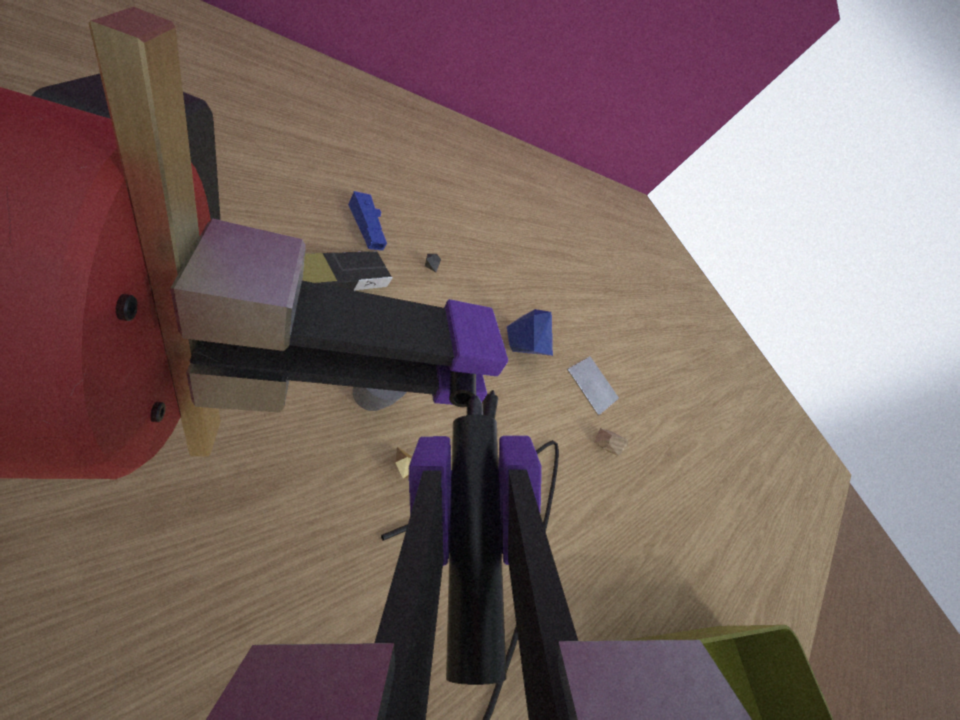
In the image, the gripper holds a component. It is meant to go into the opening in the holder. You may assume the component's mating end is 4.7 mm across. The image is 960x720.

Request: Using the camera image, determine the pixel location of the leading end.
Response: [474, 396]
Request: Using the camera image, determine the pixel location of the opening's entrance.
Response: [462, 398]
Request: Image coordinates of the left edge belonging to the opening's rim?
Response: [453, 398]
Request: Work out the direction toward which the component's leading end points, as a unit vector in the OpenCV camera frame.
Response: [-0.01, -0.85, 0.52]
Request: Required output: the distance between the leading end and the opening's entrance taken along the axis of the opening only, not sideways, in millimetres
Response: 1.1
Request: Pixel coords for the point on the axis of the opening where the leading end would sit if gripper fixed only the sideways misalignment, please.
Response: [462, 401]
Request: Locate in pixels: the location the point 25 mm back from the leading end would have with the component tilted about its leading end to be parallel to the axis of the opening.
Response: [476, 479]
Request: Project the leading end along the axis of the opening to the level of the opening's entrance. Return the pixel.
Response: [474, 393]
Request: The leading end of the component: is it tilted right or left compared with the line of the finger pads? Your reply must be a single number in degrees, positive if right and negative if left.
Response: 0
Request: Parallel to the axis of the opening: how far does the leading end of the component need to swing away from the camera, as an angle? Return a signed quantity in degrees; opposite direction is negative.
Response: 14
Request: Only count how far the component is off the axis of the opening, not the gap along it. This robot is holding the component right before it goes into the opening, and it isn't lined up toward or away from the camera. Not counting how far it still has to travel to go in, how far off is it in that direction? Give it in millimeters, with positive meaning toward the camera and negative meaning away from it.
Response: +2.2 mm
